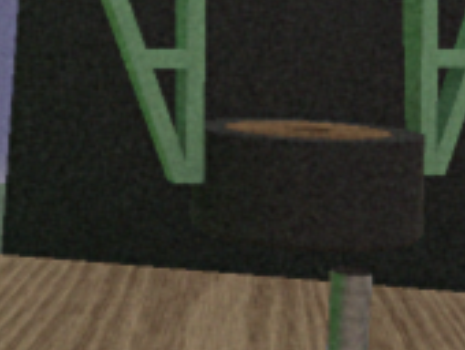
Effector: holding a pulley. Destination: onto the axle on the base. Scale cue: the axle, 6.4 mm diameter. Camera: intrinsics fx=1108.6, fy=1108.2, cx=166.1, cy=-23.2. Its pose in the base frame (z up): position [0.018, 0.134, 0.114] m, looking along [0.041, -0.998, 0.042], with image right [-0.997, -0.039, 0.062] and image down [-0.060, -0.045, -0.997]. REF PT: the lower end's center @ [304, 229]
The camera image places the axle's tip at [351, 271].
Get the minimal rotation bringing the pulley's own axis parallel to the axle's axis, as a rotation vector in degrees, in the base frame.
[0, -1, 0]
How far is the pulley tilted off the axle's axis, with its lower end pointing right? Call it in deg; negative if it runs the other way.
1.3
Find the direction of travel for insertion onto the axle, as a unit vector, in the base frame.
[0.00, 0.00, -1.00]
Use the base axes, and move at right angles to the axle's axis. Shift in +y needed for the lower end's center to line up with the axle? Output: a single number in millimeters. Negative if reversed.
2.8
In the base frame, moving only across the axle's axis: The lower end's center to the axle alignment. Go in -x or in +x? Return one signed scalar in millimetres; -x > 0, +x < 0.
7.2
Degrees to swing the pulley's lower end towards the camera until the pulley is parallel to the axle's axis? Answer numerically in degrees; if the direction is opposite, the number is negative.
0.5
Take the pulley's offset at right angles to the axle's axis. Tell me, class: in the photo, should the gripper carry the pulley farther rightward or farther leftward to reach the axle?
It should carry it farther rightward.
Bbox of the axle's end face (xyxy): [330, 266, 372, 276]
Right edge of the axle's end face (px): [372, 273]
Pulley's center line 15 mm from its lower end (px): [307, 132]
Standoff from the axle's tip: 5.4 mm
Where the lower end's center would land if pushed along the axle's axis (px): [302, 264]
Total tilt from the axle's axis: 1.4 deg
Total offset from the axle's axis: 7.7 mm
